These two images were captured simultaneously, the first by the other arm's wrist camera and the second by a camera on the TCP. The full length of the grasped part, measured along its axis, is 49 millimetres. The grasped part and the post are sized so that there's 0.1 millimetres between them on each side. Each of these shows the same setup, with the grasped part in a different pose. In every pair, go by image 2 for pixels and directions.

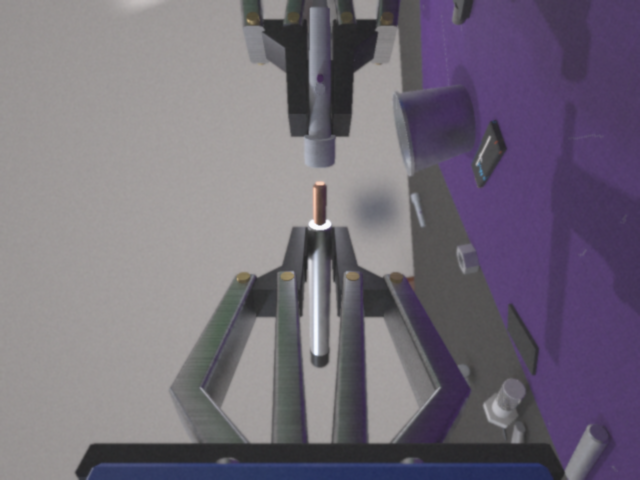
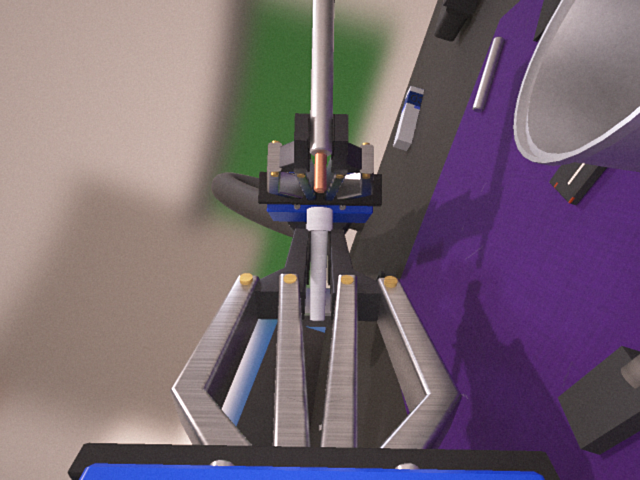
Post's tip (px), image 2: (320, 191)
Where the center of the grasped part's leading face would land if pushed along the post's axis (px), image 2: (320, 191)

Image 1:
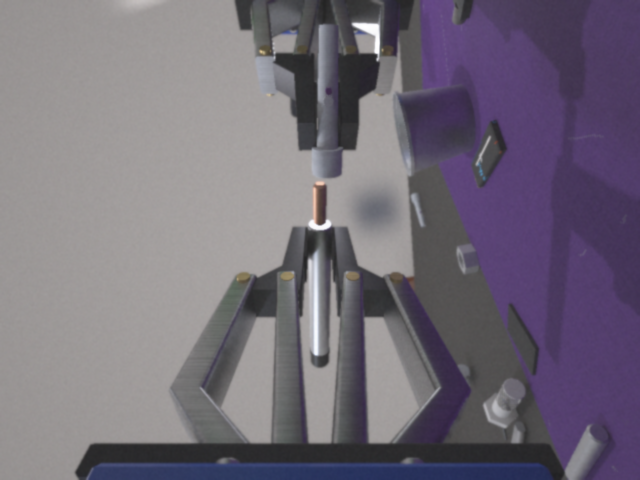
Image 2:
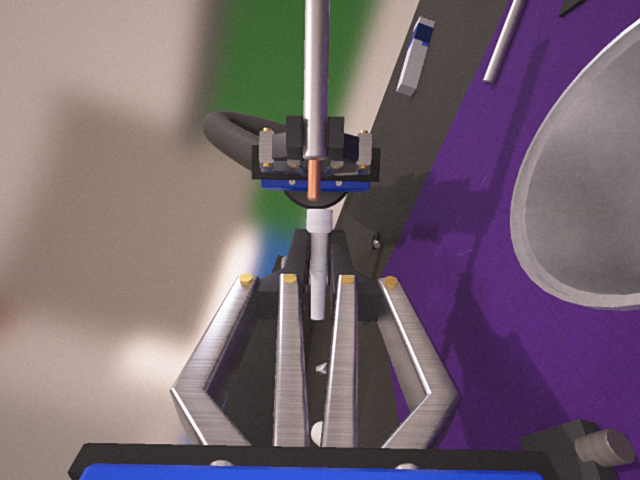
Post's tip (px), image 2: (313, 200)
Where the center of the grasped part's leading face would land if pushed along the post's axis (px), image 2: (320, 200)
